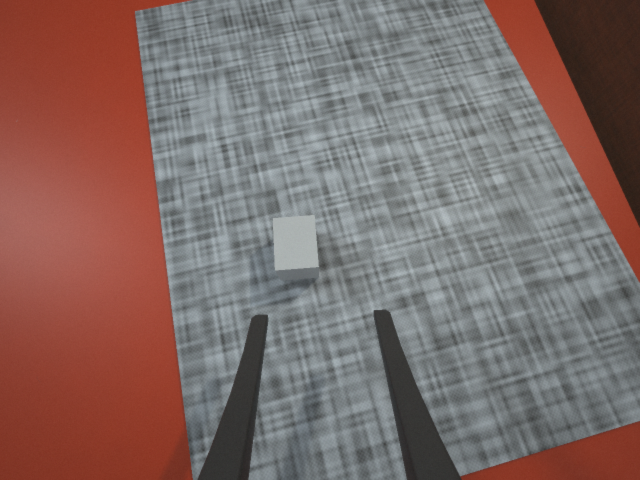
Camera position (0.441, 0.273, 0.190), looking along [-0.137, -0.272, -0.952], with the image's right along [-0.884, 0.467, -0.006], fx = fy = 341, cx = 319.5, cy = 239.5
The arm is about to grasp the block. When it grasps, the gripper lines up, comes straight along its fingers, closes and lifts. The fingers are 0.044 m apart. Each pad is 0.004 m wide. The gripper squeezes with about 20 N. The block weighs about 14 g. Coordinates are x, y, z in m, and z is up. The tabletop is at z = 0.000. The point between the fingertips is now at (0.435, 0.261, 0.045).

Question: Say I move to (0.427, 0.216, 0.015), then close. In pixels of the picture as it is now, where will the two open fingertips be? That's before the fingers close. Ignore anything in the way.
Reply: (254, 241) and (335, 237)

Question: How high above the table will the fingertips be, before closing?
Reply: 0.015 m

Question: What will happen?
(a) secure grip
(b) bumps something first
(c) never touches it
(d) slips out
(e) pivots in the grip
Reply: a

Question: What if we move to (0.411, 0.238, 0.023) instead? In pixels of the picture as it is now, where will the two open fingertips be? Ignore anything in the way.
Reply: (298, 257) and (385, 254)

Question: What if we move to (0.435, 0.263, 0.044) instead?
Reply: (271, 322) and (376, 318)

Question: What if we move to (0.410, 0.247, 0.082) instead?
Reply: (300, 235) and (432, 230)

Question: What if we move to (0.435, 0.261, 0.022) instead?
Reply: (275, 321) and (366, 317)

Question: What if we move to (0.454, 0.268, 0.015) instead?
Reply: (248, 353) and (338, 349)
